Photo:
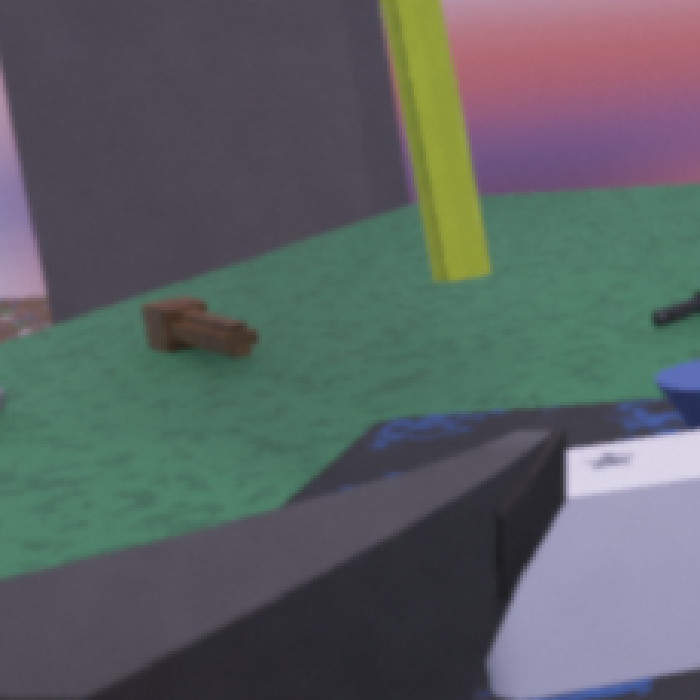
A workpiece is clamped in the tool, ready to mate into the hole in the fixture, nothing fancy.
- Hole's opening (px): (609, 460)
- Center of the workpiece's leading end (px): (464, 277)
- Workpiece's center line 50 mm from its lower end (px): (413, 7)
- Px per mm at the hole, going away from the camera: 1.5
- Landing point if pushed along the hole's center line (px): (490, 466)
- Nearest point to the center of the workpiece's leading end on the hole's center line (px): (586, 269)

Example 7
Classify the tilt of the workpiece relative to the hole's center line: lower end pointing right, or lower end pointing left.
Right

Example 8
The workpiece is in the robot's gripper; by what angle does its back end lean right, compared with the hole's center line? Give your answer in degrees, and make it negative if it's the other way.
-3

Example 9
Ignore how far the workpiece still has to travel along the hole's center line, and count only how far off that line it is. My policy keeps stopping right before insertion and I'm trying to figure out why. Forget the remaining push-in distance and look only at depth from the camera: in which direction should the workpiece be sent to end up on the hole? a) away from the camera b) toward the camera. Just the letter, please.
b

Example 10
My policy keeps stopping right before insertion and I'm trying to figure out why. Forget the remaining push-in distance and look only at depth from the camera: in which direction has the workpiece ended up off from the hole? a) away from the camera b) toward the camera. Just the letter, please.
a
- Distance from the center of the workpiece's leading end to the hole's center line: 23 mm
